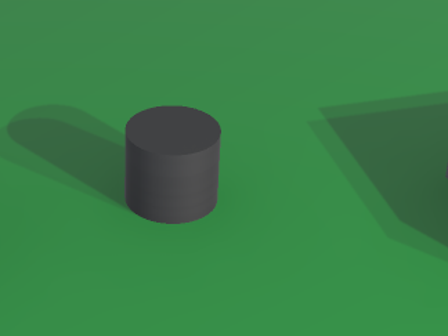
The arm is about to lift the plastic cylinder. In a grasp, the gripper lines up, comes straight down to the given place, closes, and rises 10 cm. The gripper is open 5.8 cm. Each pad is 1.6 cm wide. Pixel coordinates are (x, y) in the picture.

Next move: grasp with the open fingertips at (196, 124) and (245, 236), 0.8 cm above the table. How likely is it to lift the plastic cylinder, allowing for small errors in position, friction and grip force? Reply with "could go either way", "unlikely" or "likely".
could go either way
